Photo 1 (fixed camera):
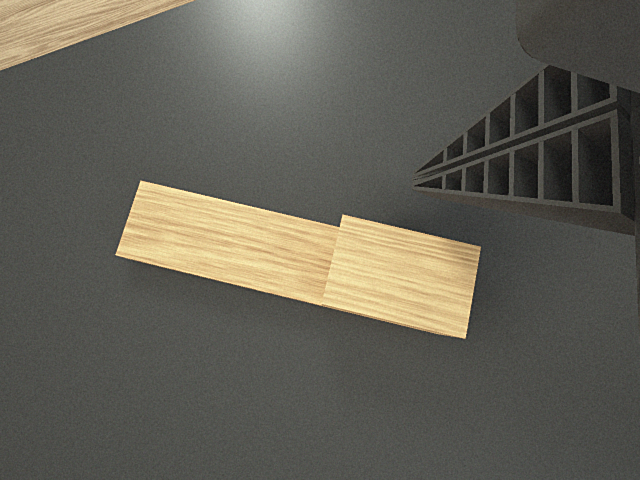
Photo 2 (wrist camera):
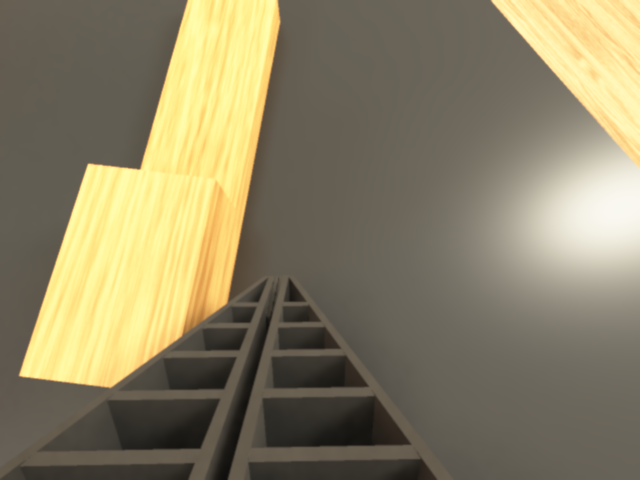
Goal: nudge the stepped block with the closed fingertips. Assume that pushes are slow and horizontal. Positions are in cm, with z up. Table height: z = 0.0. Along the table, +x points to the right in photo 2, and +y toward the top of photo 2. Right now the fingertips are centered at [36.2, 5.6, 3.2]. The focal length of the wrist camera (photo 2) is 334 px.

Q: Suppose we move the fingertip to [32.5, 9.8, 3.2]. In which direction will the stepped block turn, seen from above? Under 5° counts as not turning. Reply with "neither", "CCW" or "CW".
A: neither

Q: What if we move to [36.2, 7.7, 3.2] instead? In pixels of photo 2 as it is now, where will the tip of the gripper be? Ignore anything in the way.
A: [282, 228]

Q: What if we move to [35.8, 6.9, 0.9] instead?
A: [275, 267]

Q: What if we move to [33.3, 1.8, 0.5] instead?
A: [198, 419]

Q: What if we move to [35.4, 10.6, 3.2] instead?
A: [259, 142]

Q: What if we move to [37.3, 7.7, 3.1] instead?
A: [317, 230]
